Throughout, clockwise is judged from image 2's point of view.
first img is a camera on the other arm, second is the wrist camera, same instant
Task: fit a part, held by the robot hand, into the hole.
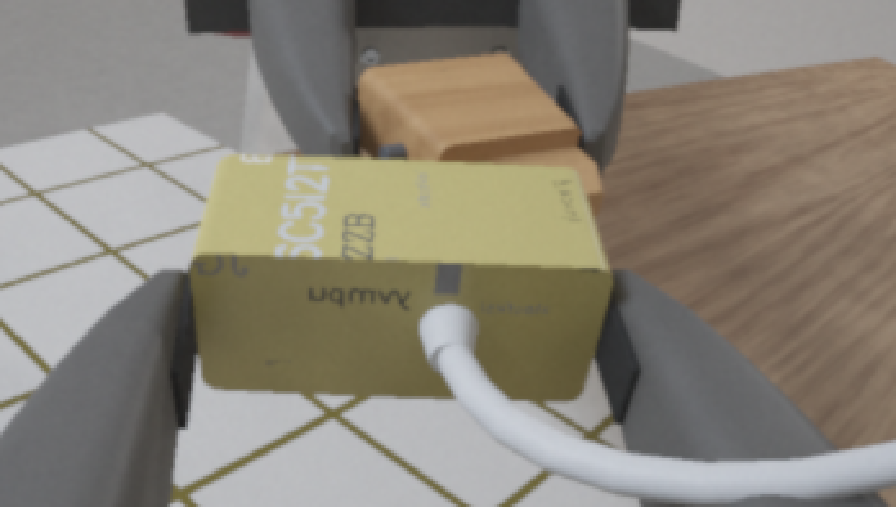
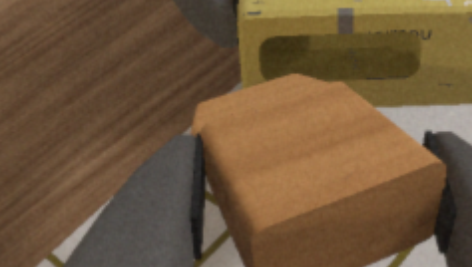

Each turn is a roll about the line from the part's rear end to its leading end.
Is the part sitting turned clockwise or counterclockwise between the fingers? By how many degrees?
5 degrees counterclockwise

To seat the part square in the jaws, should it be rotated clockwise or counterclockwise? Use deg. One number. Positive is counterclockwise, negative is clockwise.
-5
